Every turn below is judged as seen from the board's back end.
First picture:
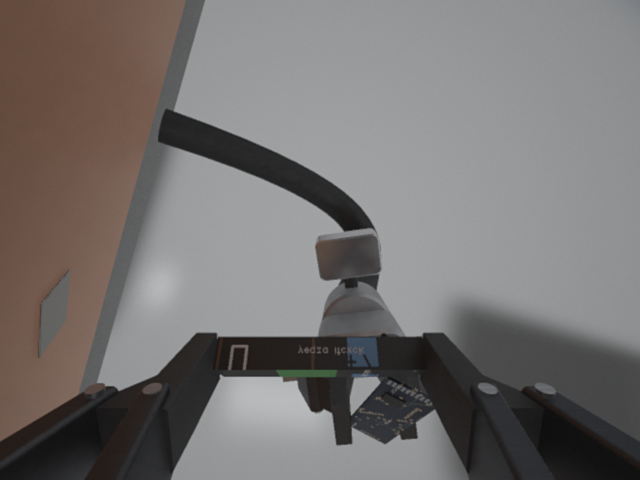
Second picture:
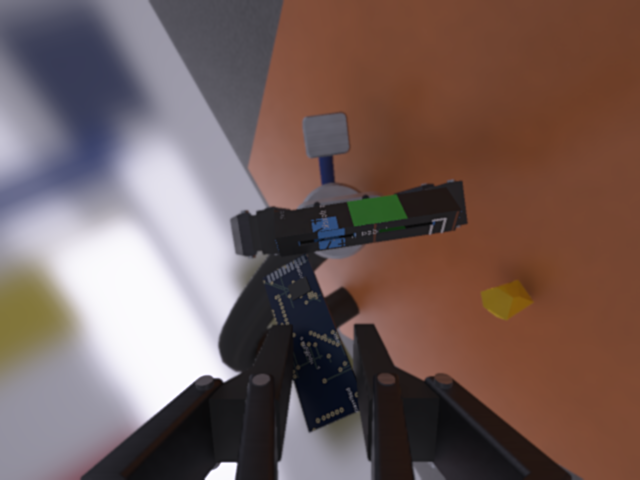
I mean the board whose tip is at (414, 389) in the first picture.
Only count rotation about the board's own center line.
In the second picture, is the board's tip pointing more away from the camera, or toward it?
Away
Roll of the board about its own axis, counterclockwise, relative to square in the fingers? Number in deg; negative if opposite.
25
